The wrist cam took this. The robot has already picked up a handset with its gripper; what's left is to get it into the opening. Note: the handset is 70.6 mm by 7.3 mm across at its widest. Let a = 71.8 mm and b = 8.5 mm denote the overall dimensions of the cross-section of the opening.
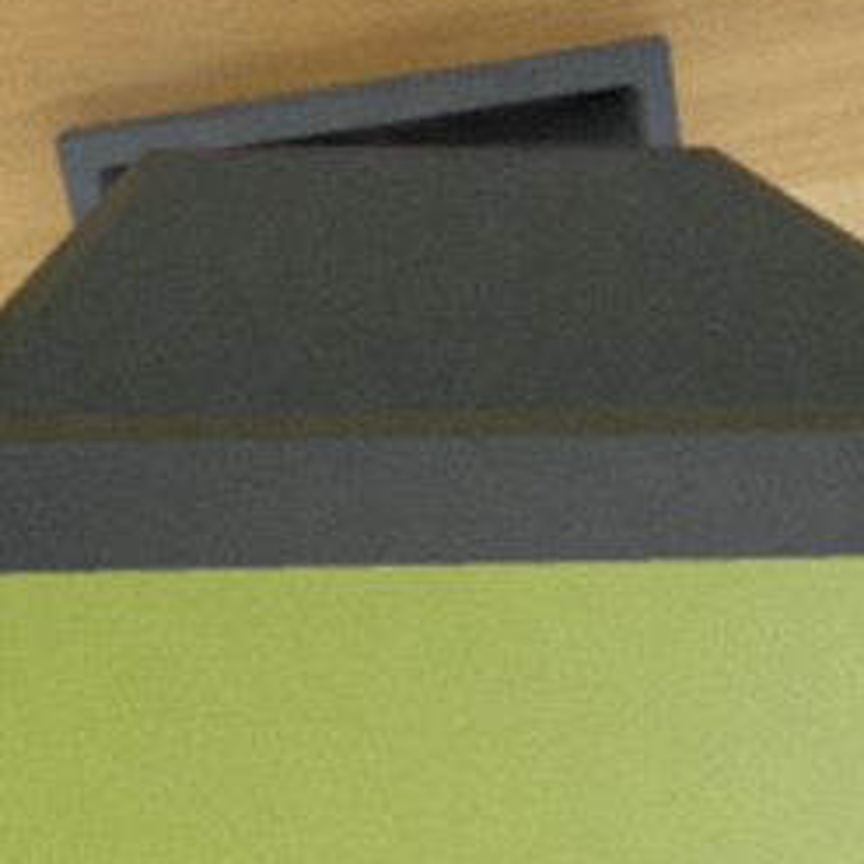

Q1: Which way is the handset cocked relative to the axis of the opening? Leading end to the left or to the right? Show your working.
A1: Leading end at (431, 175)
50 mm back along its center line: (458, 268)
If it were straight, that would be at (435, 319)
The difference has a component of 22.6 px to the right
At about 11.08 px/mm, that's 22.6 / 11.08 = 2.0 mm
Its tail end leans asin(2.0 / 50) = 2° that way, so its leading end points to the left
=> left

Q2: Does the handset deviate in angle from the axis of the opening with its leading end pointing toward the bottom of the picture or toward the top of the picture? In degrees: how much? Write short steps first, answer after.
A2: Leading end at (431, 175)
50 mm back along its center line: (458, 268)
If it were straight, that would be at (435, 319)
The difference has a component of 49.4 px toward the top of the picture
At about 10.48 px/mm, that's 49.4 / 10.48 = 4.7 mm
Its tail end leans asin(4.7 / 50) = 5° that way, so its leading end points toward the bottom of the picture
=> down, 5 degrees

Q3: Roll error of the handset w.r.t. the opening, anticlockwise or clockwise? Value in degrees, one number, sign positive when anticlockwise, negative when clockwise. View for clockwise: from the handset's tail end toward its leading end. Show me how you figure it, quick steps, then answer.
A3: Across its leading end, its midline runs from (141, 178) to (716, 173)
Matched to the opening, that would run from (147, 223) to (713, 127)
So it's rolled about 9° clockwise
=> -9

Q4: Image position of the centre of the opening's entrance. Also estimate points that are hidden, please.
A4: (370, 157)

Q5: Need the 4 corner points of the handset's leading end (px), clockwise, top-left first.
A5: (141, 148), (717, 143), (715, 201), (142, 207)

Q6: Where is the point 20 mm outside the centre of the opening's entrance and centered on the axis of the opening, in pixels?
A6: (365, 199)

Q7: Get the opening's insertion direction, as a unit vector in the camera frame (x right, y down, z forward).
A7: [0.00, -0.26, 0.97]

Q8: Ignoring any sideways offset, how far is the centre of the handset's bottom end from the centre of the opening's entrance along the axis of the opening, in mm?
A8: Can't tell exactly from nearly end-on: roughly 0 to 19 mm. A look from the side would help.

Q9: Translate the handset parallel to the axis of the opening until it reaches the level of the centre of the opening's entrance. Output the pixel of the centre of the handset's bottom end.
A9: (430, 151)
